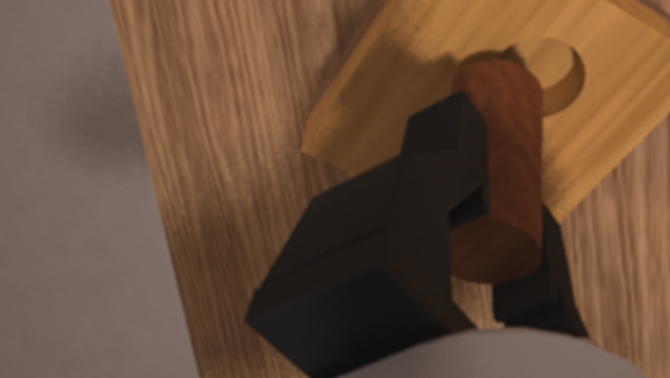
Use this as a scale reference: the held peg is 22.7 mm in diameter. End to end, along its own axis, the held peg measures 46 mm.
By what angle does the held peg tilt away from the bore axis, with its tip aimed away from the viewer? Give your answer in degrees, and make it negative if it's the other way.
-6
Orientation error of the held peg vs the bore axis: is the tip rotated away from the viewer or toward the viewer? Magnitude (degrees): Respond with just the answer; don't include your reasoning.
toward, 6 deg
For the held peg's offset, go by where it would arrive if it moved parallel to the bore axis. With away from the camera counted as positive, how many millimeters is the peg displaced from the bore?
-2.9 mm
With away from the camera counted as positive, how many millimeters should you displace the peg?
2.9 mm
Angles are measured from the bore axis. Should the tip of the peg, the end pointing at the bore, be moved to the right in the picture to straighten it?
No
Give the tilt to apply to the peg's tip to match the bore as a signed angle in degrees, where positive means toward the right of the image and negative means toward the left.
-9°
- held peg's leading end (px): (496, 94)
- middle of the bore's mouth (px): (536, 79)
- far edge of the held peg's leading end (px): (504, 126)
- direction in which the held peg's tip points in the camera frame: [0.08, -0.68, 0.73]
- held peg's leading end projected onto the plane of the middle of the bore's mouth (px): (494, 78)
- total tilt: 11 deg
